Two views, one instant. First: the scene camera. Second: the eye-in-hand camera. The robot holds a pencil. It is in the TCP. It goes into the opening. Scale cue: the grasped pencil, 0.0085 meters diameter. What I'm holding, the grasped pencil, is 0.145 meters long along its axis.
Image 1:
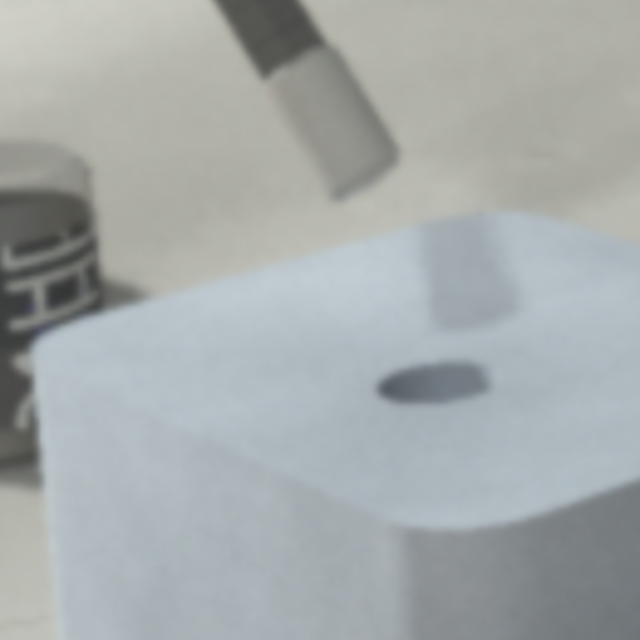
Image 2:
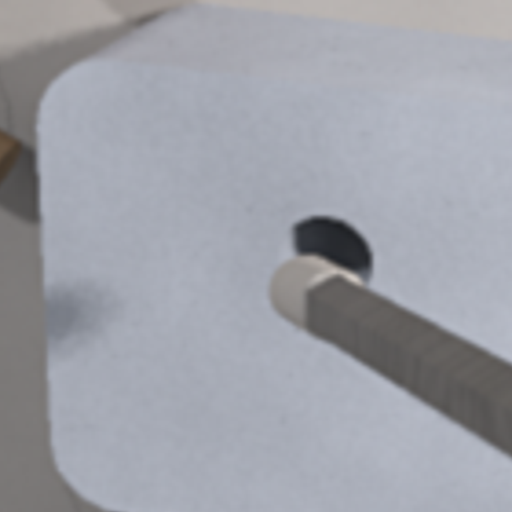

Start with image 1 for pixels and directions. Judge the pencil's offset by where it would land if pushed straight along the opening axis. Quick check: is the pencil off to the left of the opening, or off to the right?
It's off to the left.
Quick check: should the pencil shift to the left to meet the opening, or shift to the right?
It should shift to the right.
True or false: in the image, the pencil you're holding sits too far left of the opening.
True
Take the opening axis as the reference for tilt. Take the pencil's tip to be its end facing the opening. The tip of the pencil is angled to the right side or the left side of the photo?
It is angled to the right side.
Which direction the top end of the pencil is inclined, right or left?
It is inclined to the left.
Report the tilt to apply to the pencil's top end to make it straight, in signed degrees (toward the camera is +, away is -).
+22°
